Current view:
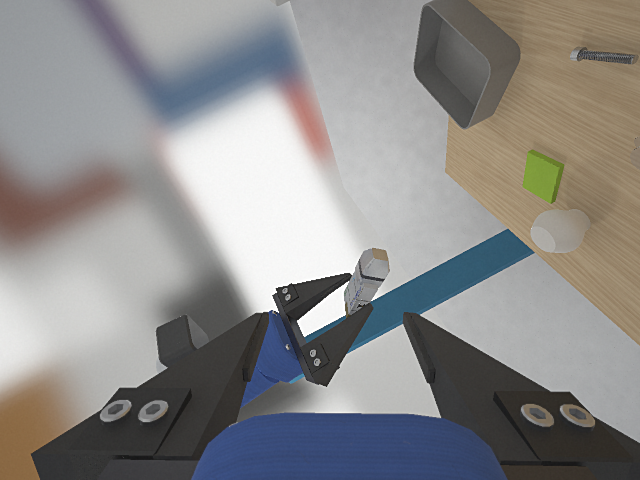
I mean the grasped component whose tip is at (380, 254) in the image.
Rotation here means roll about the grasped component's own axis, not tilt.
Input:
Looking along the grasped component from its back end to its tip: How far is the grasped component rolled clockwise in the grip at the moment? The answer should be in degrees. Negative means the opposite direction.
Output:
-22

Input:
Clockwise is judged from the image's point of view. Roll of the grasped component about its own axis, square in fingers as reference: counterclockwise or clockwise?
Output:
Clockwise

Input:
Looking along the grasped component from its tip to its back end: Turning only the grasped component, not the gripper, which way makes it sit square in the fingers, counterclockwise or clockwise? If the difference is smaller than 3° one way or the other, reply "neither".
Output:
Counterclockwise

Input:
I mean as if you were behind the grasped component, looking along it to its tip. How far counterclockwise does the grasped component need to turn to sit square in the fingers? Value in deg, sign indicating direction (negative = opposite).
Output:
-22
